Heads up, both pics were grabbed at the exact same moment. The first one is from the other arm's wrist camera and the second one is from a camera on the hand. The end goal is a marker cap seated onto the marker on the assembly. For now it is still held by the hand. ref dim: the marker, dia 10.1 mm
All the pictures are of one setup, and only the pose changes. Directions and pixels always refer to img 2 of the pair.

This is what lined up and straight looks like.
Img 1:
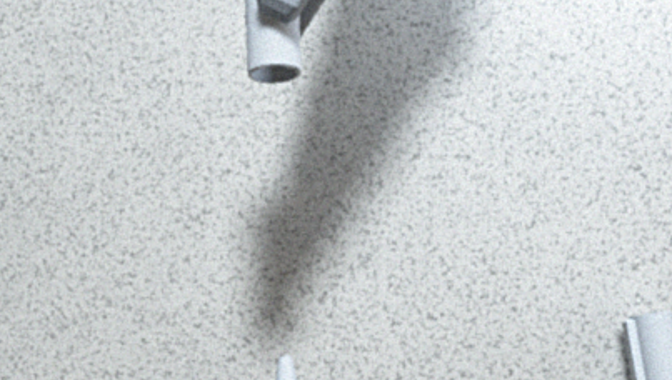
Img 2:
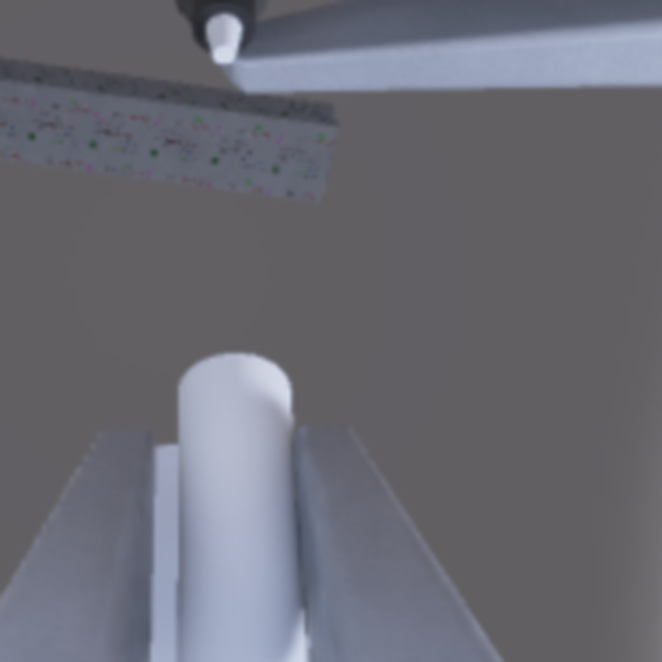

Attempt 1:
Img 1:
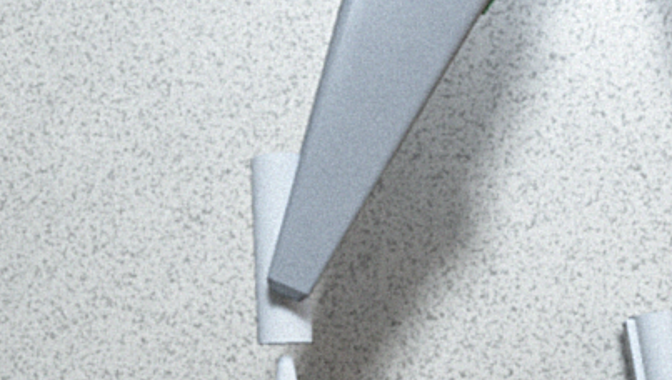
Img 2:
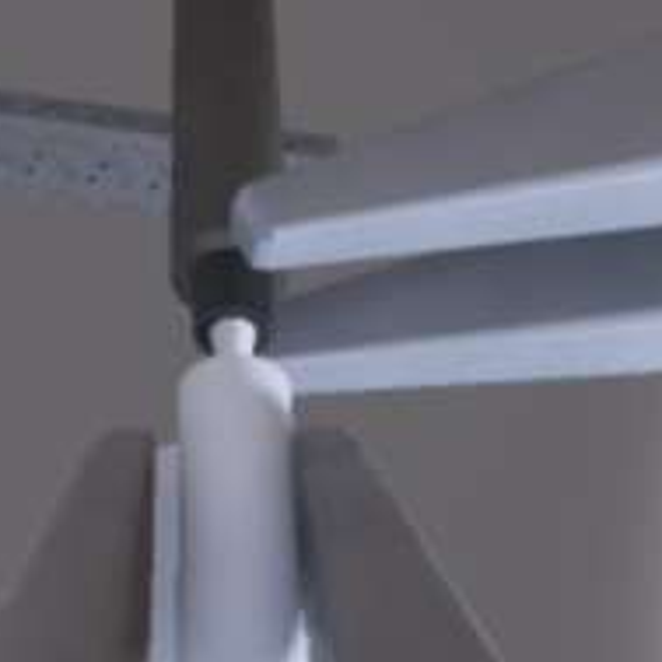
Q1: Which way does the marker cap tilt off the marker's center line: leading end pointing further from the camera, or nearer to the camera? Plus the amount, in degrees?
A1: 0.1 degrees nearer
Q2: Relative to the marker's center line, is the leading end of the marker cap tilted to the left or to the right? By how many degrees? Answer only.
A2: 0.0 degrees
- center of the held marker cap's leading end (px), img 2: (234, 391)
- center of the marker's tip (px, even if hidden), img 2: (233, 373)

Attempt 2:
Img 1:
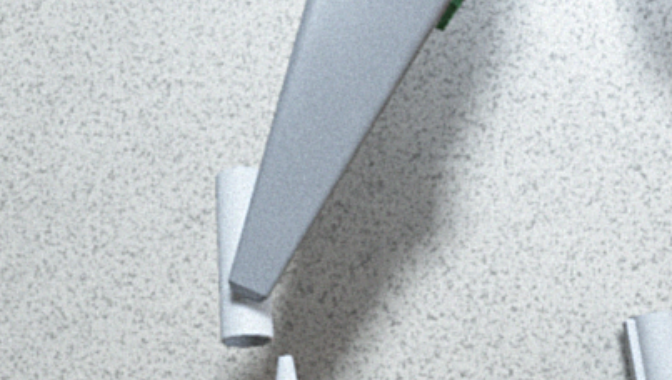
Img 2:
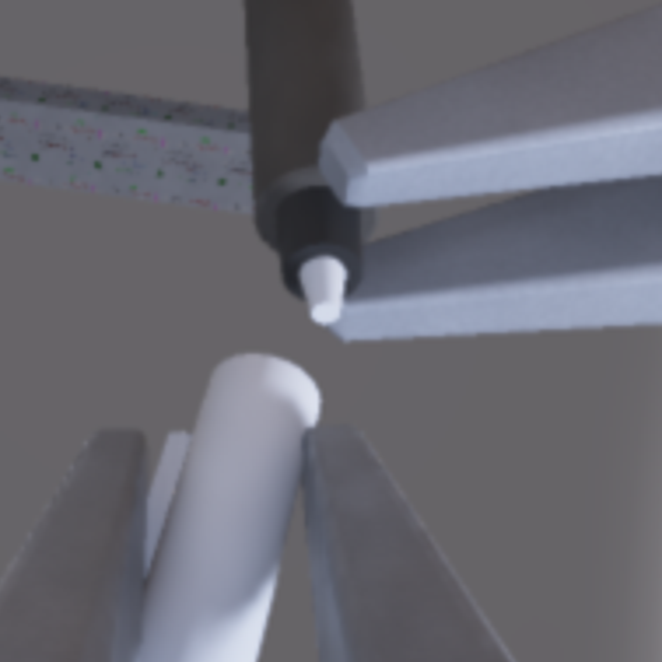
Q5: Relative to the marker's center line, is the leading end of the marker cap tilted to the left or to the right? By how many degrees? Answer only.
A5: 13.8 degrees right
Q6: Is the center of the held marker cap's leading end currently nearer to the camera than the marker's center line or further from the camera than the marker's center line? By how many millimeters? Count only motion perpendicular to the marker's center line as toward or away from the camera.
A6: 7.9 mm further
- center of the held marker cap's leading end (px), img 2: (264, 392)
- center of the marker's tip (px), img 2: (325, 313)

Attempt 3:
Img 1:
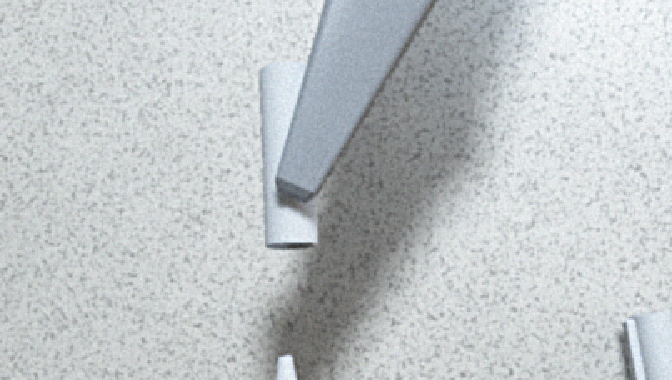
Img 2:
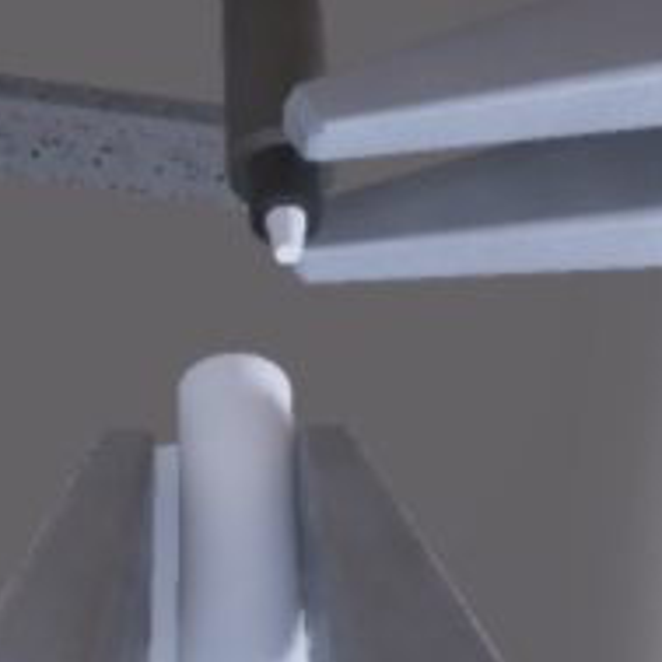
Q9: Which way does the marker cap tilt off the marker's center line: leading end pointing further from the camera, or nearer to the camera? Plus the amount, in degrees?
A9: 0.0 degrees
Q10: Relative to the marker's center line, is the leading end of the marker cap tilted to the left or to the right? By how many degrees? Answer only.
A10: 0.0 degrees
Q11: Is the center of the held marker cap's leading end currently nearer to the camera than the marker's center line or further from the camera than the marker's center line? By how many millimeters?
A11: 3.3 mm nearer
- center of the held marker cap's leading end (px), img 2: (234, 391)
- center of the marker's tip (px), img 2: (287, 254)
